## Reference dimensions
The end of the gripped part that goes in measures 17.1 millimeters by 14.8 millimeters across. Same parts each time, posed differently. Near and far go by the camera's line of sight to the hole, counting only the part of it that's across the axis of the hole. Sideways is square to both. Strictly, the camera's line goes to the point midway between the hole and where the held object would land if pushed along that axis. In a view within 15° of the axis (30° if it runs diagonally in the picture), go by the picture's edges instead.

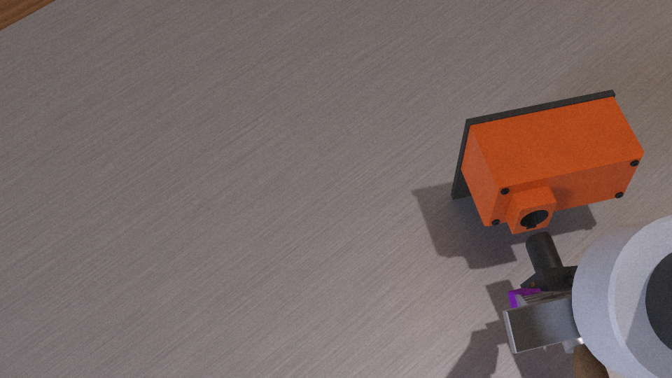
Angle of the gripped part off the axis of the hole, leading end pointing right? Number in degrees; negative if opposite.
2.4

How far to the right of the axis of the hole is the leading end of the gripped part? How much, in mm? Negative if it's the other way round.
-2.8

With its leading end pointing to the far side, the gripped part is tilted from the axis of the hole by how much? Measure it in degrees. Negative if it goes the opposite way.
-6.0

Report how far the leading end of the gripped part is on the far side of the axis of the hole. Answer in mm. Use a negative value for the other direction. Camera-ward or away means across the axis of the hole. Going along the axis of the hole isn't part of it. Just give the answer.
0.3
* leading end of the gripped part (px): [537, 237]

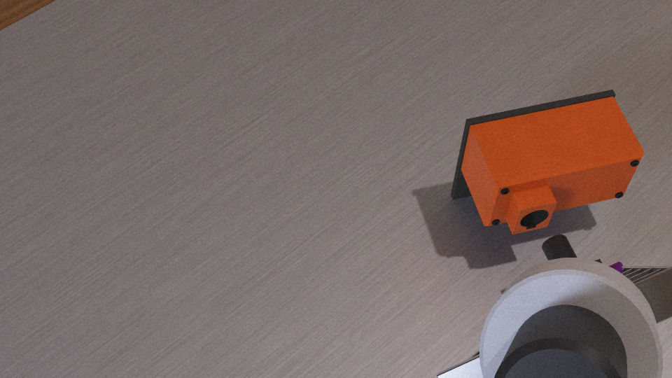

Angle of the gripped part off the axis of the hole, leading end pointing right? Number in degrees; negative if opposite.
-3.0

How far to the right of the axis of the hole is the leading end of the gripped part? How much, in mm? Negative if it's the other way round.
4.3

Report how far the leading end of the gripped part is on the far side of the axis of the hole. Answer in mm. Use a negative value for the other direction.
2.8
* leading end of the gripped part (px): [553, 241]

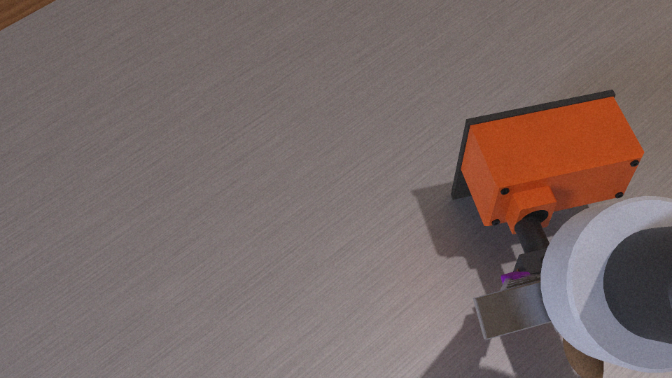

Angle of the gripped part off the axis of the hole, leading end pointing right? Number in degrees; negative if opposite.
0.0

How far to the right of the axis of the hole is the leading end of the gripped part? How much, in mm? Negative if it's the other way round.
-5.3

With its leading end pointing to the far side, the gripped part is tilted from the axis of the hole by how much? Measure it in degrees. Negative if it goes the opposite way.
0.0

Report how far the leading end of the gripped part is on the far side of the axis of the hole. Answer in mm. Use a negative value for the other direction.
1.4
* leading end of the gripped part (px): [526, 223]

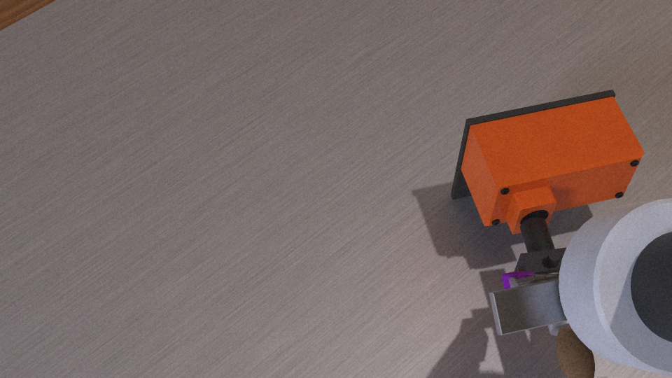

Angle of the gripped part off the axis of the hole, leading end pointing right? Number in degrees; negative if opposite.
5.5

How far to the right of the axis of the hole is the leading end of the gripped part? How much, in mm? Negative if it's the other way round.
-2.1

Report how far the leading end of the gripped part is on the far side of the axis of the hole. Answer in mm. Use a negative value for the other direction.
-0.9
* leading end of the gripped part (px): [532, 223]

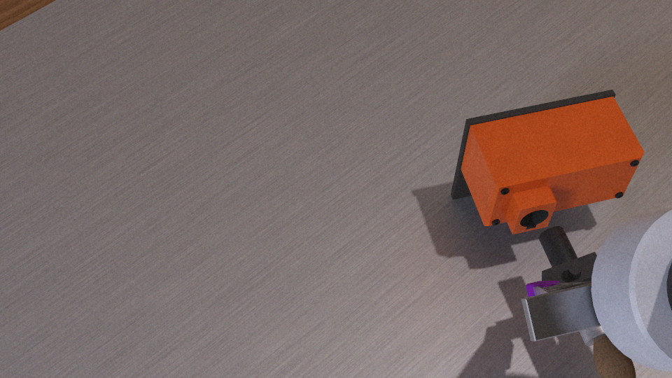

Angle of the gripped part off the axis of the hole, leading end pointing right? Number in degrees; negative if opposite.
-1.0

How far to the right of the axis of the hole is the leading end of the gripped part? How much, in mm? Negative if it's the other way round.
4.9

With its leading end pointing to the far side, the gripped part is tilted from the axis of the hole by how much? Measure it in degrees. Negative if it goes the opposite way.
-3.3

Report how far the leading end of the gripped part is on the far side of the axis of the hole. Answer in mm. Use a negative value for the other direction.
2.5
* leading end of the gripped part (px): [550, 232]

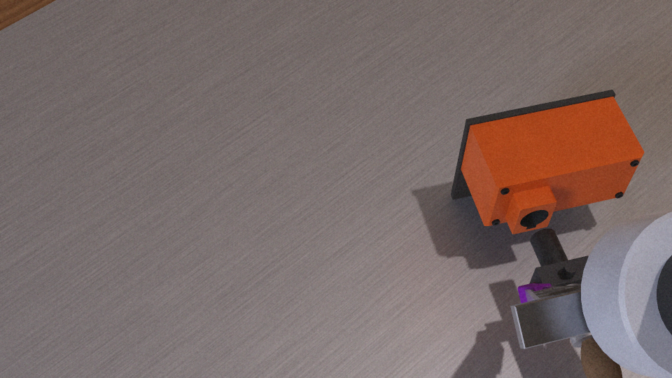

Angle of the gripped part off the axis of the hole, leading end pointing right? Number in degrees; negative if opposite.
0.0

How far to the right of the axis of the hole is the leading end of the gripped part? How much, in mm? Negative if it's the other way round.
0.0

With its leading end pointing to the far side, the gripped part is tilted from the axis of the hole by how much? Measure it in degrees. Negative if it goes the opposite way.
0.0

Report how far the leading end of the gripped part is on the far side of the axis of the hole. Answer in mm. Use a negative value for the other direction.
0.0
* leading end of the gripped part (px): [542, 235]

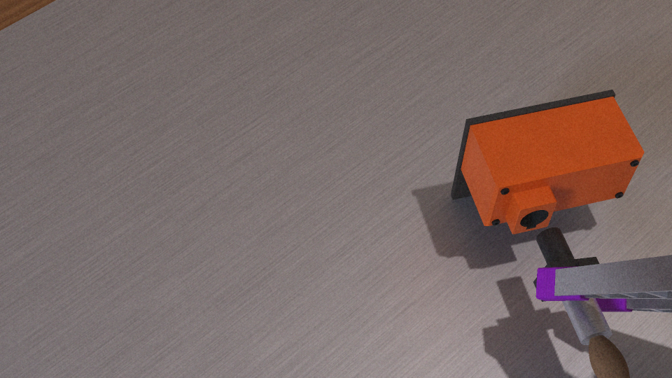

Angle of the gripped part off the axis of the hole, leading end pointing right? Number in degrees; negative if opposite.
-0.5

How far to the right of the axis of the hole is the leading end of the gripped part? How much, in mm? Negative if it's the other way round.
3.3

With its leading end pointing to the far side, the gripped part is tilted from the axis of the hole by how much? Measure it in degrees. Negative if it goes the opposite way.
0.2

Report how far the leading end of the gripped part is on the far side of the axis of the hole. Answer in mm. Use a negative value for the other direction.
3.7
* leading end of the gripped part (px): [548, 234]

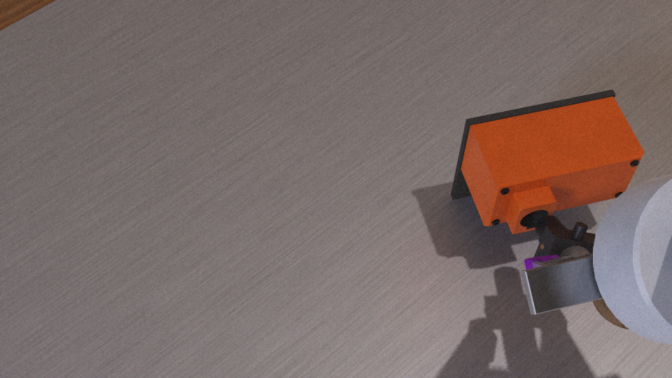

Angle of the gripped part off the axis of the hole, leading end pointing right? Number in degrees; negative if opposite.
-9.3

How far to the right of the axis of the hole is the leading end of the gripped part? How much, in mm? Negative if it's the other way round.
4.6

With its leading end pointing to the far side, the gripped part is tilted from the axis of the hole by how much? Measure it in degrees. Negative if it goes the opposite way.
27.6

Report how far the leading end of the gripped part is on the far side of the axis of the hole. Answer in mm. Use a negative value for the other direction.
2.7
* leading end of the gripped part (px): [547, 226]
